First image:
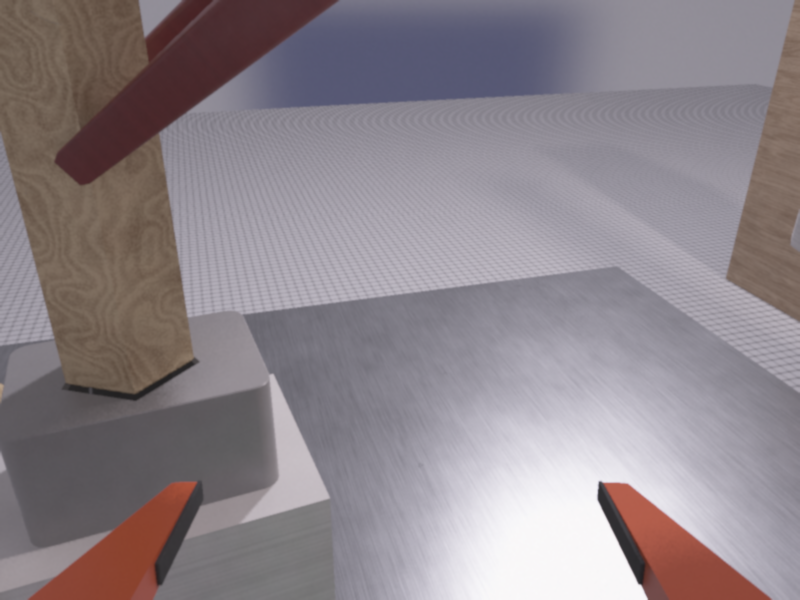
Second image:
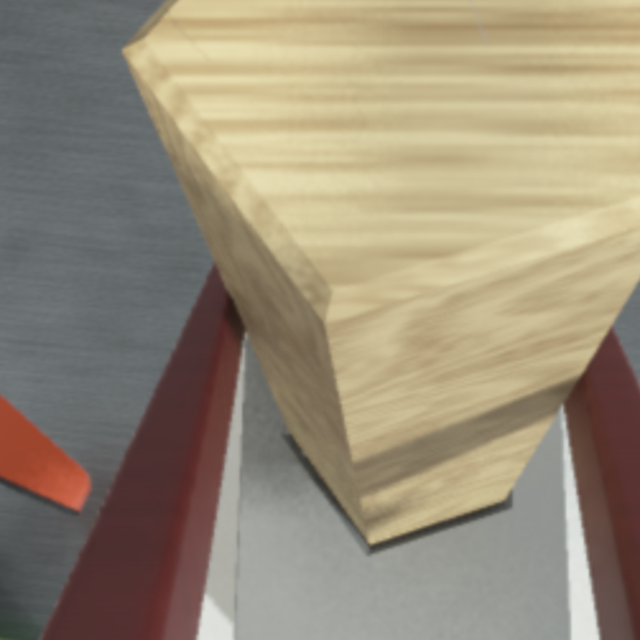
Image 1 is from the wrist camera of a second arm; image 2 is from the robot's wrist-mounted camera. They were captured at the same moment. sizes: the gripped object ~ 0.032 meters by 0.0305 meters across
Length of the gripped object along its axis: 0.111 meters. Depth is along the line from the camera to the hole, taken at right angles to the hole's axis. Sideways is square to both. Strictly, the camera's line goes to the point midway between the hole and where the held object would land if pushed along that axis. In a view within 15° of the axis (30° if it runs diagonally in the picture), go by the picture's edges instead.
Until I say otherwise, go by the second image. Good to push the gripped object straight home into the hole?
Yes. It's lined up and straight, so guide it straight in.

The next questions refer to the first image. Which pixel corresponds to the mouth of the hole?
(131, 364)

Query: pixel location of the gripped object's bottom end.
(131, 364)

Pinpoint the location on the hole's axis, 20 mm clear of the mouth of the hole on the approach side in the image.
(118, 299)

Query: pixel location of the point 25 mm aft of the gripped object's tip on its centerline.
(114, 281)

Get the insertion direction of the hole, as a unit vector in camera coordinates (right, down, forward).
[-0.01, 0.89, 0.45]

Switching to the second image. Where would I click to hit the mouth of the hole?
(407, 432)

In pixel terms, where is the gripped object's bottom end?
(406, 432)

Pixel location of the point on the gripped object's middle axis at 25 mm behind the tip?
(408, 393)

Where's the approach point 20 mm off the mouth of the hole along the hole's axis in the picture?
(408, 402)

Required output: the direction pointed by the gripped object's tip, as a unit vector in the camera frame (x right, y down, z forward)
[0.00, 0.30, 0.95]

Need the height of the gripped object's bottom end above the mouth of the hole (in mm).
0

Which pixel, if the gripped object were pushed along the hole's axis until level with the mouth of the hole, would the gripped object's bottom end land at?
(406, 432)

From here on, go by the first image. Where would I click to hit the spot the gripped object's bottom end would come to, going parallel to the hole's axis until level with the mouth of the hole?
(131, 364)
